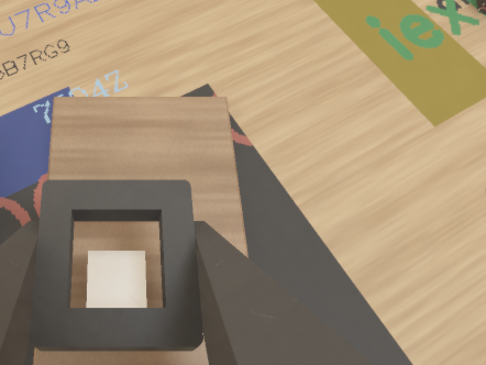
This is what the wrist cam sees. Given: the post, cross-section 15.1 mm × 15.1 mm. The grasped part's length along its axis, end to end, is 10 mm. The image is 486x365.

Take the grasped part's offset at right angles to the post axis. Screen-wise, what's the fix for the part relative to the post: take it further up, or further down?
Take it further down on the screen.
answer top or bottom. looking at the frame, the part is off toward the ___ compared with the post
top
